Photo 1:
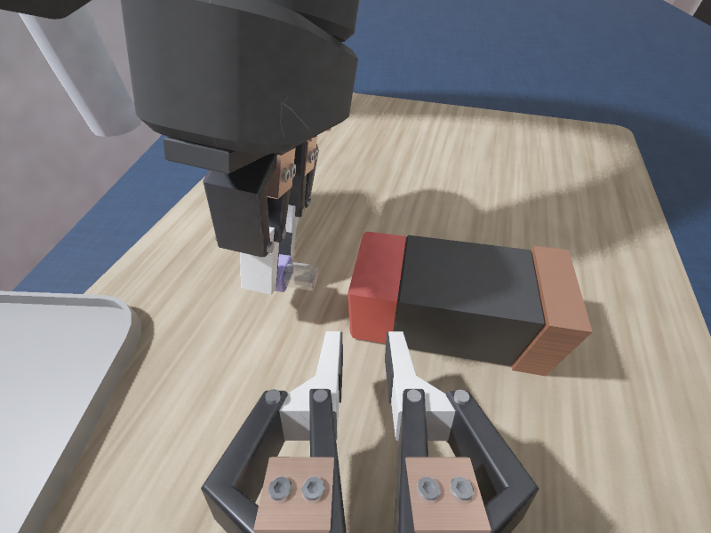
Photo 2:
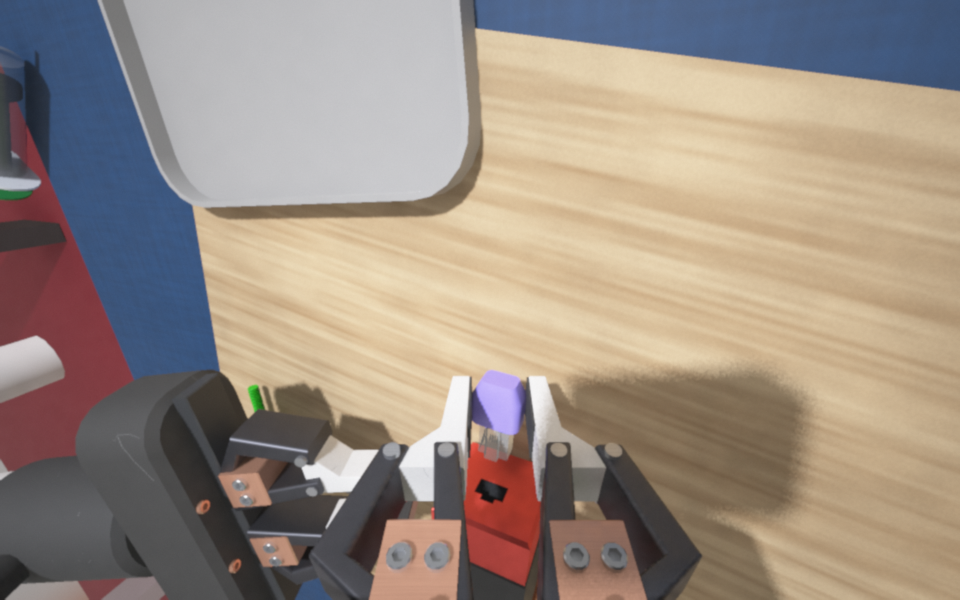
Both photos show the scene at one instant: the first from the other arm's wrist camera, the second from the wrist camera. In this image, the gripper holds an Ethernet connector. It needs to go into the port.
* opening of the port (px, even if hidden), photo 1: (355, 283)
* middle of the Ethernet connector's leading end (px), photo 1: (315, 278)
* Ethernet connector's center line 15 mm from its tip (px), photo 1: (287, 274)
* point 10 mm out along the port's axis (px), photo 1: (336, 281)
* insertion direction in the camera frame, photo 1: [0.98, 0.14, -0.14]
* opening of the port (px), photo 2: (491, 490)
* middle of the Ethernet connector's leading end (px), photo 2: (495, 450)
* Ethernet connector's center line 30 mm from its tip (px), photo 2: (500, 386)
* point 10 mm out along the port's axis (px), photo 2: (492, 471)
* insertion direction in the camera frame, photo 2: [-0.06, 0.92, 0.40]
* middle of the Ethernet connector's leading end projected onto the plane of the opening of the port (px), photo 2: (491, 489)
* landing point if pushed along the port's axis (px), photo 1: (355, 283)
